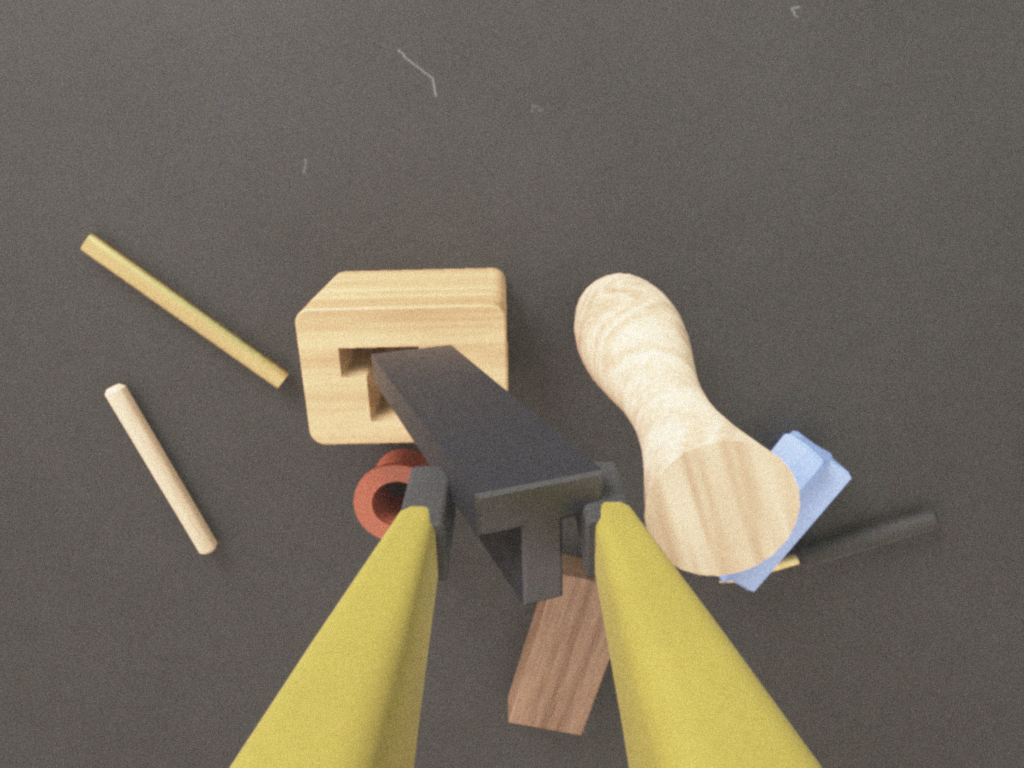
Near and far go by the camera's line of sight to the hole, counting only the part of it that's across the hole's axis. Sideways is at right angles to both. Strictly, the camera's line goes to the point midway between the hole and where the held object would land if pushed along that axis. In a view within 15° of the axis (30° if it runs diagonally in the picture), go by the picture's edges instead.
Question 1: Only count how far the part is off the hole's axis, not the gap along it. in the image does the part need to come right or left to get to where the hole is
left

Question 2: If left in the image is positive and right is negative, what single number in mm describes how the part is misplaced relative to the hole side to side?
-9.2 mm

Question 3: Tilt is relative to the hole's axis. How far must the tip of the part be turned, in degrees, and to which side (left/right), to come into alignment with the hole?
17 degrees, right

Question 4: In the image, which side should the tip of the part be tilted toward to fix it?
Right

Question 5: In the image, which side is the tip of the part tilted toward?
Left

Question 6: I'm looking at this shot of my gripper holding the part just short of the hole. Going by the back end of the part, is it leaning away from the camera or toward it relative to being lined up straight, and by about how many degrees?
Toward the camera, 12°

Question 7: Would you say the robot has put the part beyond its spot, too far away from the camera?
No
